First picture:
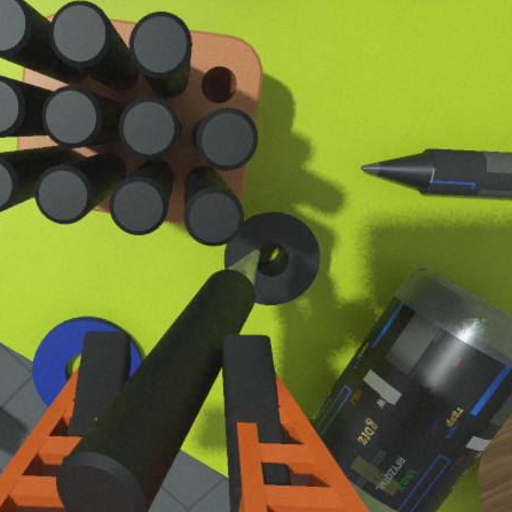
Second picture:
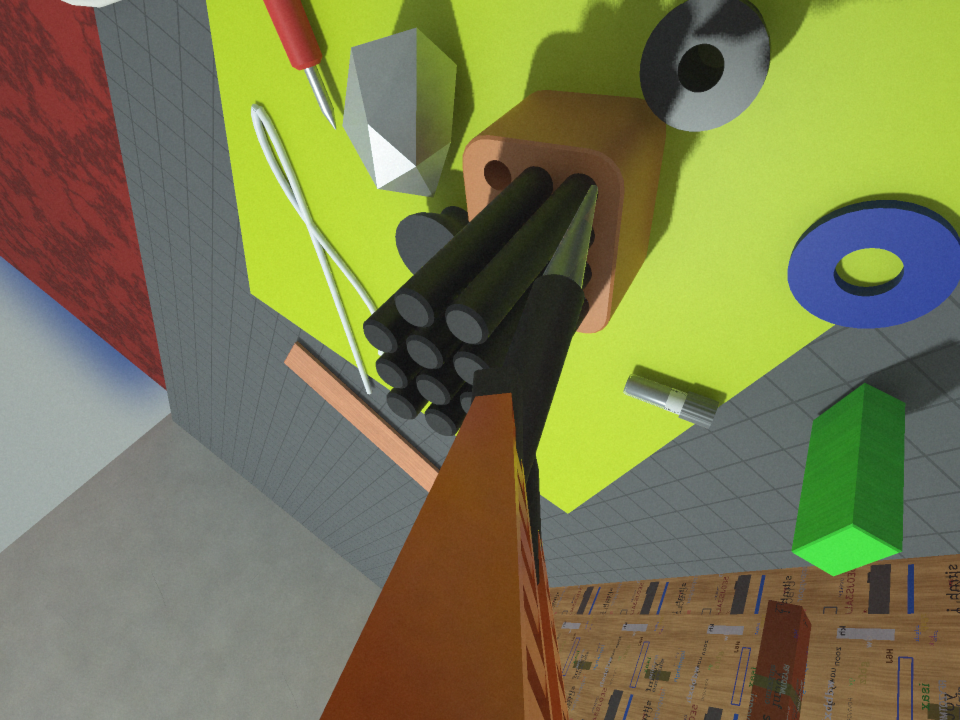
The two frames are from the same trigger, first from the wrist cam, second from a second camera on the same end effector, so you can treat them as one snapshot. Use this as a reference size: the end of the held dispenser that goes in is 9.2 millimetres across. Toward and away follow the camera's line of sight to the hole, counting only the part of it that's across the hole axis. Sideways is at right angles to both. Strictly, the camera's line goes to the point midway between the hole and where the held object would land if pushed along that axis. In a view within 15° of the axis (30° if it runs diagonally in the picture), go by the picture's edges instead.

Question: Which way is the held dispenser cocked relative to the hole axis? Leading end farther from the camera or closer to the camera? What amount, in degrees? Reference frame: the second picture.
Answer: 6.9° closer
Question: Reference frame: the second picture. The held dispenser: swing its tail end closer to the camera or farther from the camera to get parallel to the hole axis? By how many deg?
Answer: 6.9° closer
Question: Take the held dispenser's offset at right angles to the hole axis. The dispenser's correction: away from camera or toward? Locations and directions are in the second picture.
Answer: Away from the camera.
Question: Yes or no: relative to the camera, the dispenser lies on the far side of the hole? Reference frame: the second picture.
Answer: No
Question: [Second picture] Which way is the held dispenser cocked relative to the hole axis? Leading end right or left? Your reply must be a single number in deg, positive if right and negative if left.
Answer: -16.3
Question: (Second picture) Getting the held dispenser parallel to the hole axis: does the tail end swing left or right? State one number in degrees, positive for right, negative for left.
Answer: -16.3
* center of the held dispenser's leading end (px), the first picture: (256,252)
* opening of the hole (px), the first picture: (219,84)
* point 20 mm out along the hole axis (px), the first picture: (223,79)
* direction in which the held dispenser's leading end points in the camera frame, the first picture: [0.35, -0.31, 0.88]
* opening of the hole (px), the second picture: (497,175)
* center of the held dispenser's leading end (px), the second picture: (594,187)
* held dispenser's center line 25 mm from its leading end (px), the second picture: (566,268)
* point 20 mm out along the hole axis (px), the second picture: (465,204)
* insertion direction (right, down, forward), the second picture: [0.50, -0.64, 0.58]
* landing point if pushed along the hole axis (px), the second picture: (630,143)
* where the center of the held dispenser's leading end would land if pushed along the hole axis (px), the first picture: (245,235)
